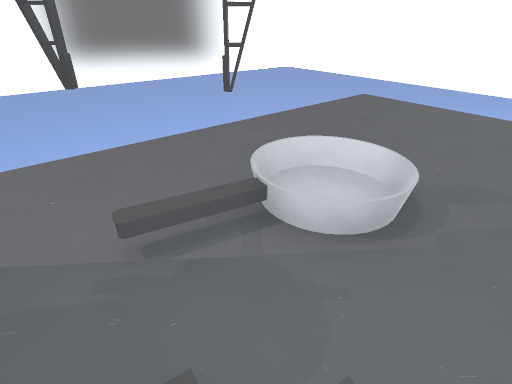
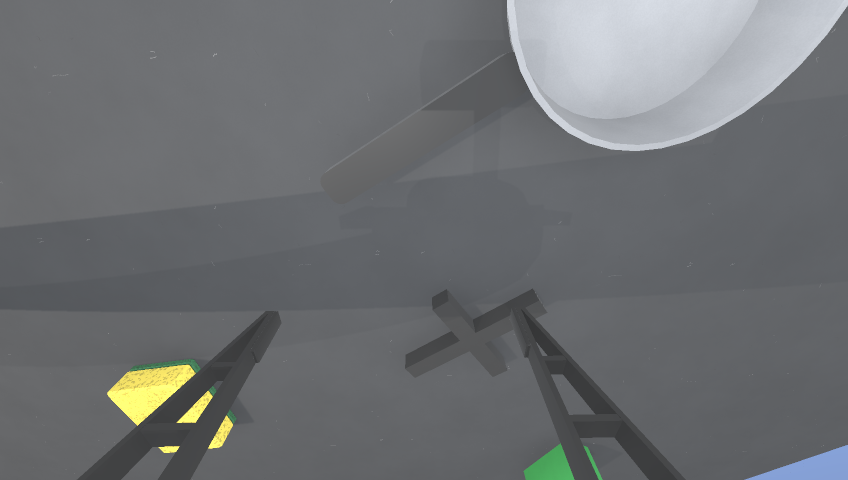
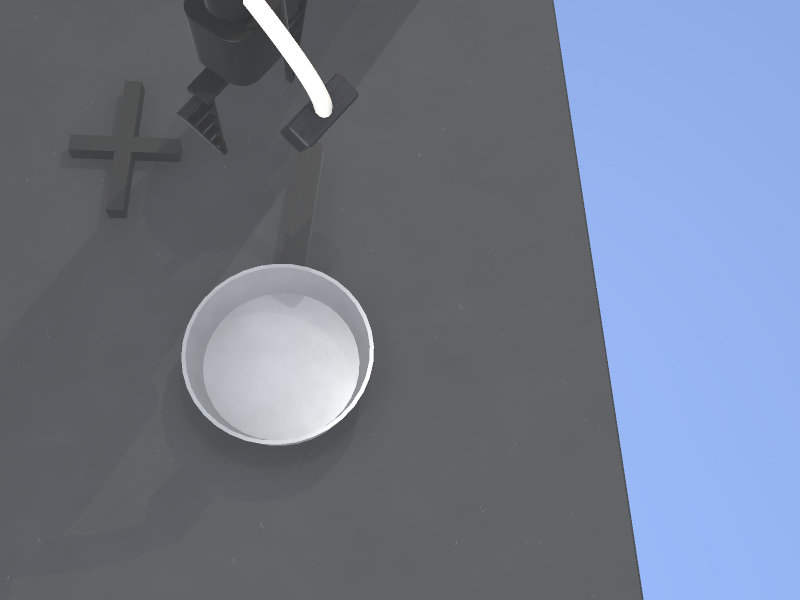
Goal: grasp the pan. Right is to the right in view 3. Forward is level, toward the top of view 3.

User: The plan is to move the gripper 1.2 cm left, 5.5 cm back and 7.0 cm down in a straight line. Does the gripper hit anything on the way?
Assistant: No
